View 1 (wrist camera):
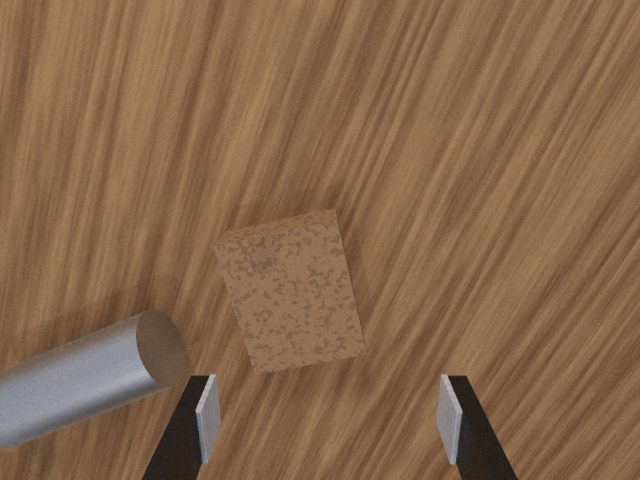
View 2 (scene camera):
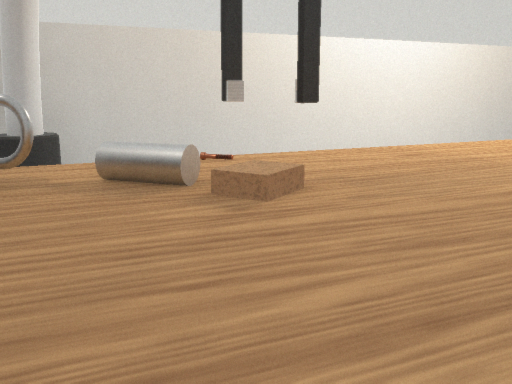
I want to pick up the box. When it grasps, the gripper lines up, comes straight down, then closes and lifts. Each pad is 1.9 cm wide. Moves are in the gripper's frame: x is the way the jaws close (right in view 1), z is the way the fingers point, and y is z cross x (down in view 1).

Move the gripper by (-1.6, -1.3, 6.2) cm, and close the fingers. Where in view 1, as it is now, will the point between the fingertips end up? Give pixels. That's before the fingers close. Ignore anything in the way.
(292, 278)

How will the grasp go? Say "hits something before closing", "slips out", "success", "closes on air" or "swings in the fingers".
success

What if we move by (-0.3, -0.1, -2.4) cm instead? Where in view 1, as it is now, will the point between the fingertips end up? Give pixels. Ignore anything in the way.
(317, 455)

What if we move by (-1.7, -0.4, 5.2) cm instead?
(287, 308)

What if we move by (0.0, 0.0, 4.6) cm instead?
(327, 324)

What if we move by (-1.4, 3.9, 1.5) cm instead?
(292, 456)

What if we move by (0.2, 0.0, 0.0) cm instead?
(333, 398)

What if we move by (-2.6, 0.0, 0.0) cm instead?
(244, 398)

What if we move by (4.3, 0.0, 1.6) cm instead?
(452, 367)

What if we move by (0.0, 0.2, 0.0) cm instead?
(328, 404)
